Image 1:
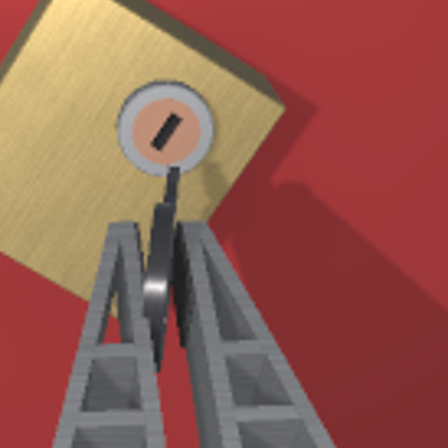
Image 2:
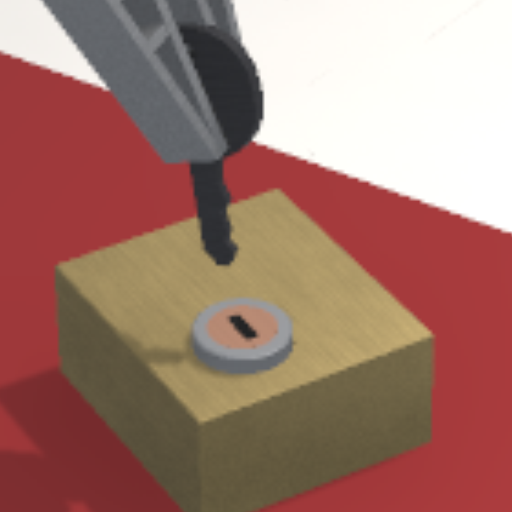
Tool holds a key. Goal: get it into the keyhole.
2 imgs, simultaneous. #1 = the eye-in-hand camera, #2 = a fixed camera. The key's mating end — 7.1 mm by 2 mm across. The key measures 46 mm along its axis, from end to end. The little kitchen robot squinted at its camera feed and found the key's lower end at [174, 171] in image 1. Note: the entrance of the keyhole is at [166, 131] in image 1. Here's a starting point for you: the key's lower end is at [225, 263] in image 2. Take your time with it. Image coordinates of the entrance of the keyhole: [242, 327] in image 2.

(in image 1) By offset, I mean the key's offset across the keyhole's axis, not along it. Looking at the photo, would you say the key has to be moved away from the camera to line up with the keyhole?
No
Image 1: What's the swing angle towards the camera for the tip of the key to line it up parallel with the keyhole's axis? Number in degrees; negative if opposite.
-11
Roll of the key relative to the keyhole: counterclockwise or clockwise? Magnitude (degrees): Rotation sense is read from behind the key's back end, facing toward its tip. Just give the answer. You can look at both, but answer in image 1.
31° counterclockwise
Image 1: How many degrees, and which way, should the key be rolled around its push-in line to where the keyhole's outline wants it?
31° clockwise.
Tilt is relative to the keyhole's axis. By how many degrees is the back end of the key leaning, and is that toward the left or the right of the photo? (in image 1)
12°, toward the left.
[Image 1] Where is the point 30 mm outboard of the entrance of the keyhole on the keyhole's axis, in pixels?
[180, 185]
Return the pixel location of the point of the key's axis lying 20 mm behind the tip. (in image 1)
[165, 236]
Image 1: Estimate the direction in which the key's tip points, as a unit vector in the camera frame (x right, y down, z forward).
[0.23, -0.54, 0.81]
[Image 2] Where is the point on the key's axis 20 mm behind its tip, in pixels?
[208, 161]
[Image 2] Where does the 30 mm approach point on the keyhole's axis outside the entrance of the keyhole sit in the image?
[240, 194]
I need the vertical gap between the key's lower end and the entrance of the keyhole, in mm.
13.8
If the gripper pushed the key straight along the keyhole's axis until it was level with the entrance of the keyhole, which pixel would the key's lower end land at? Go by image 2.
[226, 323]
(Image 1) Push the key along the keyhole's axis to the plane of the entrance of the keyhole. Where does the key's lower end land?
[167, 147]
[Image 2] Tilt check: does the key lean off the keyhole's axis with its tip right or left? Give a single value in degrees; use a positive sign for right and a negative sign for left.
8
